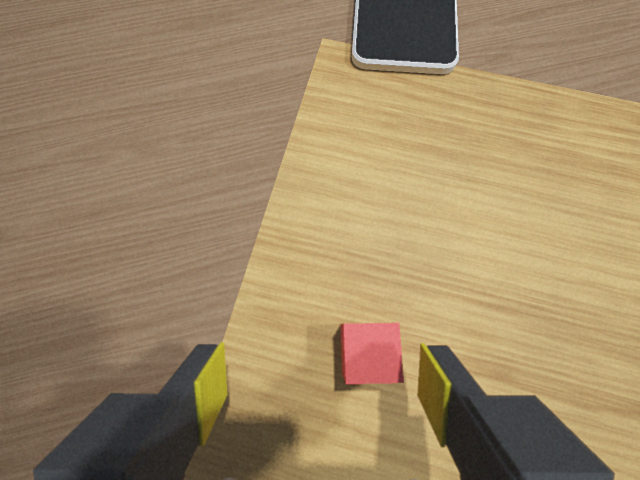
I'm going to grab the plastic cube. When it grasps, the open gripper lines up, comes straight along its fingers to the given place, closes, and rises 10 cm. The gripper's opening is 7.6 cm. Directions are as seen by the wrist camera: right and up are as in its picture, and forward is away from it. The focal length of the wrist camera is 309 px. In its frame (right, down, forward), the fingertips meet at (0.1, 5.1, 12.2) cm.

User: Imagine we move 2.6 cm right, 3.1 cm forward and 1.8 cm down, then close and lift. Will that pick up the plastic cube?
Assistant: Yes

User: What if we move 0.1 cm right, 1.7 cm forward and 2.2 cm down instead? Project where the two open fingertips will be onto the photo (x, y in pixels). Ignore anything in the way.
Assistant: (240, 400) and (409, 401)

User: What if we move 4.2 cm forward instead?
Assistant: (249, 335) and (393, 336)

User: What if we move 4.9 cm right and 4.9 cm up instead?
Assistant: (350, 244) and (543, 244)
